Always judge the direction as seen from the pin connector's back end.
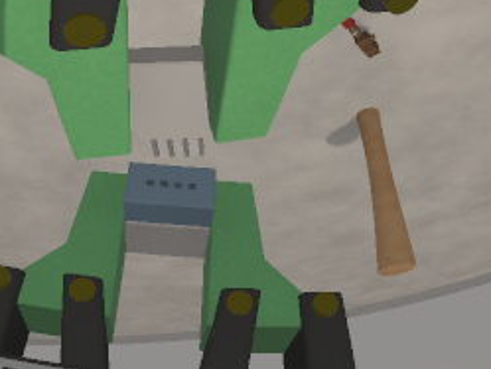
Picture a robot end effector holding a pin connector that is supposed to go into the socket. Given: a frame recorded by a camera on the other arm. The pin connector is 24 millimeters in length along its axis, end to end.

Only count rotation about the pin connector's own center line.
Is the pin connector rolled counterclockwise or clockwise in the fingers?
clockwise

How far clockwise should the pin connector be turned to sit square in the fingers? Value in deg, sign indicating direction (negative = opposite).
-14
